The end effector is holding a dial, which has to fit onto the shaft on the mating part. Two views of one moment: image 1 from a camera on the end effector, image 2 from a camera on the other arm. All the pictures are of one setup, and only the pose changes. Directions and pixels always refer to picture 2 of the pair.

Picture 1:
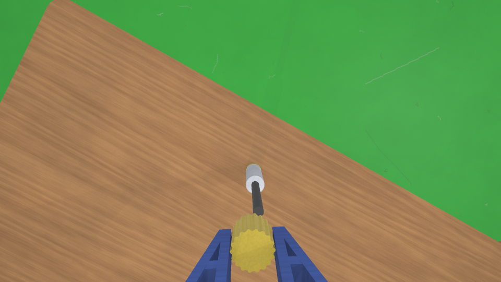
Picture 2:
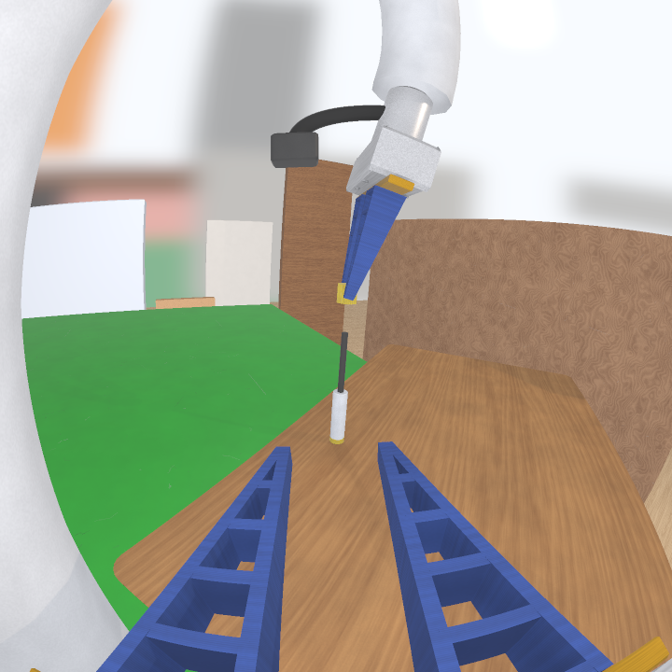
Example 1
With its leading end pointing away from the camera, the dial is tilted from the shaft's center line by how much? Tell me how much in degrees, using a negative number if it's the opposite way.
0
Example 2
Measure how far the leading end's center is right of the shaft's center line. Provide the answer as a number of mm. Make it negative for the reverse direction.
-0.5
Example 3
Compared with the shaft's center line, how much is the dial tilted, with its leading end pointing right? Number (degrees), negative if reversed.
0

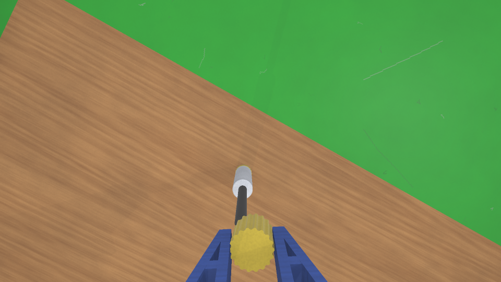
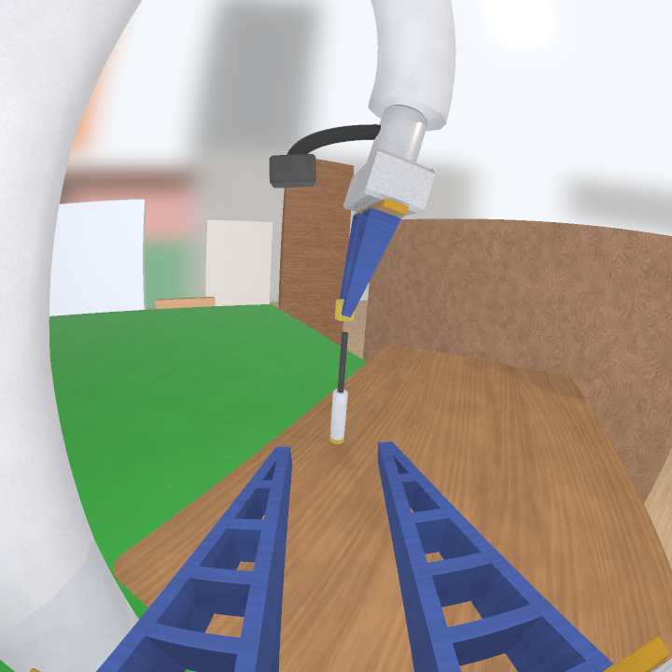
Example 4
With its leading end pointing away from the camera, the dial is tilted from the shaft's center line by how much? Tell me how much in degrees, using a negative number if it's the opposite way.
+4
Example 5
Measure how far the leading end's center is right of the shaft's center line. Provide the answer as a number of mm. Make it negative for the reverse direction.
-1.2
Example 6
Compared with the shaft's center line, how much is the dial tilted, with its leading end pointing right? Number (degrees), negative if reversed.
+2
